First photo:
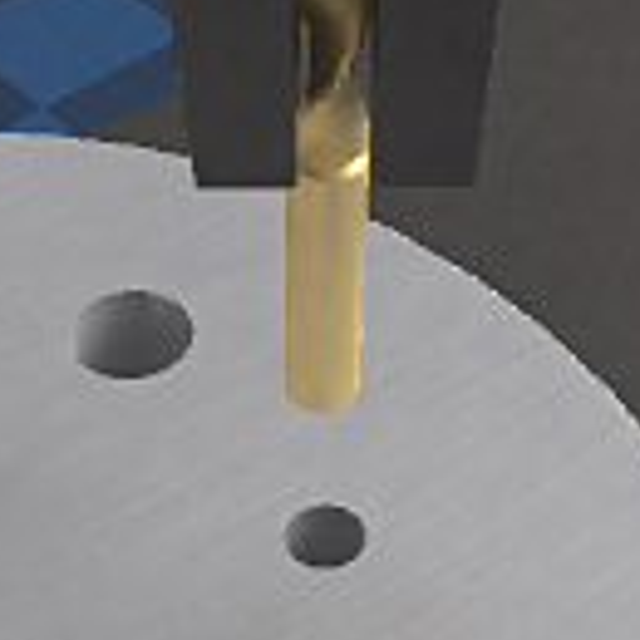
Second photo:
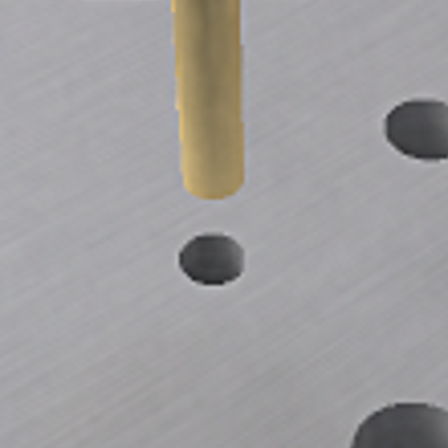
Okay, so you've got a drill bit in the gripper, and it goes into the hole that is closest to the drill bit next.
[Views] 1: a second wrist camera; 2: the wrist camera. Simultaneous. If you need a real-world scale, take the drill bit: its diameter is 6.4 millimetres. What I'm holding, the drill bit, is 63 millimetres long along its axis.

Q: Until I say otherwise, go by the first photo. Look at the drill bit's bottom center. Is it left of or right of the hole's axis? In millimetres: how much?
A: 0.0 mm

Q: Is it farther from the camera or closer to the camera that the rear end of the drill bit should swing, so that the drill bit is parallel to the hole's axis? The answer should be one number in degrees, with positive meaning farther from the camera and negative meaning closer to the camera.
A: 3

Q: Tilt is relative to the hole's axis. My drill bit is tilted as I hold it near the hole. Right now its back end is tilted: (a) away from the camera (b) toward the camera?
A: b

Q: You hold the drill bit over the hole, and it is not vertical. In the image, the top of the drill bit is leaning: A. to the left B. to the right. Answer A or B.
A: B

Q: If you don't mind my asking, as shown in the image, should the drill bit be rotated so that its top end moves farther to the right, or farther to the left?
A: Its top end should move 2° farther to the left.

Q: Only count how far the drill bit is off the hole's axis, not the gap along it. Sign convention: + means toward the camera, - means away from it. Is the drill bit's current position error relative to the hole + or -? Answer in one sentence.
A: The error is -.

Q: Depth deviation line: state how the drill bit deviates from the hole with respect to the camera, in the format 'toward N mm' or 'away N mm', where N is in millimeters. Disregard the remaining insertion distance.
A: away 3.2 mm
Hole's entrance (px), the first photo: (325, 536)
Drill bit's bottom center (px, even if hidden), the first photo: (321, 389)
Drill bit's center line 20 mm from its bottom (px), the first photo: (325, 225)
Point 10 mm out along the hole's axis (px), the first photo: (323, 466)
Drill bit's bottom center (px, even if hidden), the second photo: (213, 182)
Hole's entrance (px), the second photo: (212, 259)
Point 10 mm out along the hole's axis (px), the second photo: (212, 200)
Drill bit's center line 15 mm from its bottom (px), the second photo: (208, 71)
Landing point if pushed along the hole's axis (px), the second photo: (214, 281)
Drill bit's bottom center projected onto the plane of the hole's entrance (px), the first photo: (324, 510)
